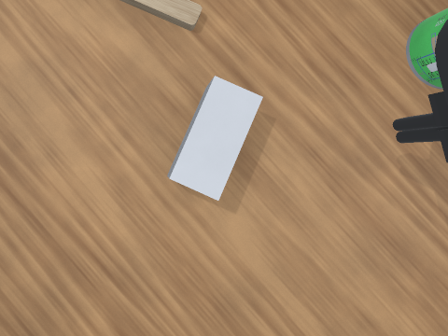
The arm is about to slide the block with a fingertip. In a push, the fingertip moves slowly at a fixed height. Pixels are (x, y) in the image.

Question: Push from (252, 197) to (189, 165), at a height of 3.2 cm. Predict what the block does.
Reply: It slides, and turns clockwise by about 40° (seen from above).
